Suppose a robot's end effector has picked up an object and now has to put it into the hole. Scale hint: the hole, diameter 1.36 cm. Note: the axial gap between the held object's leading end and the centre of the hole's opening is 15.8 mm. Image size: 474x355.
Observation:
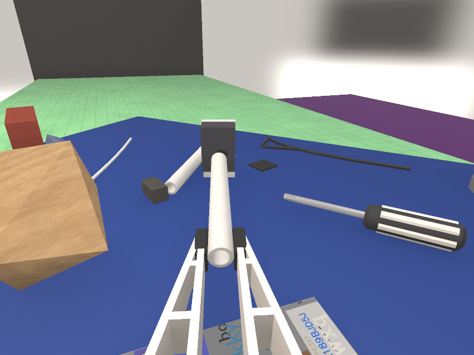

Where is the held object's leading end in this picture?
[218, 159]
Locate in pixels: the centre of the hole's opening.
[221, 156]
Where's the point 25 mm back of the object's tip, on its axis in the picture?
[219, 171]
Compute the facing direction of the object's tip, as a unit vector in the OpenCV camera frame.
[-0.06, -0.44, 0.89]
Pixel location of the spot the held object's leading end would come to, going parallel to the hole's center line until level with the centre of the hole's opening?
[219, 153]
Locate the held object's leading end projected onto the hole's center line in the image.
[221, 163]
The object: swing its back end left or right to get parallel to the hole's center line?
left
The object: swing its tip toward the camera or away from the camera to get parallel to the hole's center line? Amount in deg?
1° away
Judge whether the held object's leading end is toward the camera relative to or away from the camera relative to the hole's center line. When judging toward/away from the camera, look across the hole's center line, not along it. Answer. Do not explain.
toward
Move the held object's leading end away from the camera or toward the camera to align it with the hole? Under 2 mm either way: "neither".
away
